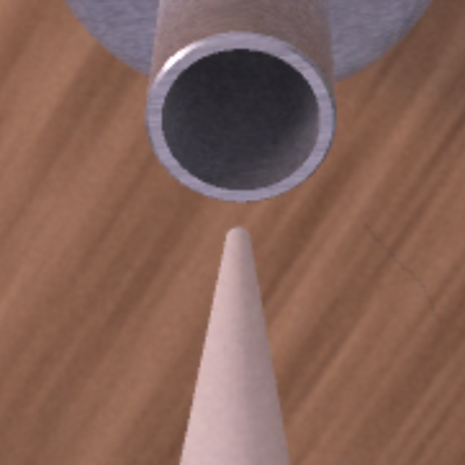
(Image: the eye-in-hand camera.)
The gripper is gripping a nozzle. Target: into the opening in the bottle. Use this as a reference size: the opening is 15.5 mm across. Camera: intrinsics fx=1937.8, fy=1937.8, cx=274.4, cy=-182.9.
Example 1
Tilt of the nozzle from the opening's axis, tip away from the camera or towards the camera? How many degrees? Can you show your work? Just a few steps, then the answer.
Tip at [238, 237]
20 mm back along its center line: [236, 373]
If it were straight, that would be at [233, 373]
The difference has a component of 0.0 px towards the camera
At about 10.62 px/mm, that's 0.0 / 10.62 = 0.0 mm
Its back end leans asin(0.0 / 20) = 0° that way
Answer: 0°
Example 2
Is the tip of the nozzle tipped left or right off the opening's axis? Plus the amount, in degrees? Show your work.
Tip at [238, 237]
20 mm back along its center line: [236, 373]
If it were straight, that would be at [233, 373]
The difference has a component of 2.7 px right
At about 12.56 px/mm, that's 2.7 / 12.56 = 0.2 mm
Its back end leans asin(0.2 / 20) = 1° that way, so its tip points left
Answer: Left, 1°
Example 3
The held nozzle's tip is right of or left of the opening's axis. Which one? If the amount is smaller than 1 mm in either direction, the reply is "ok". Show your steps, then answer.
Tip at [238, 237], opening at [241, 120]
Gap along the axis ≈ 17.3 mm
Pushed straight in, it lands at [241, 142]
Its miss has a component of 1.2 px right
Scale that way ≈ 10.25 px/mm
Offset = 1.2 / 10.25 = 0.1 mm
Answer: ok
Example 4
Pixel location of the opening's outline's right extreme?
[320, 123]
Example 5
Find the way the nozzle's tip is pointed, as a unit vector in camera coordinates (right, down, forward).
[-0.01, -0.34, 0.94]
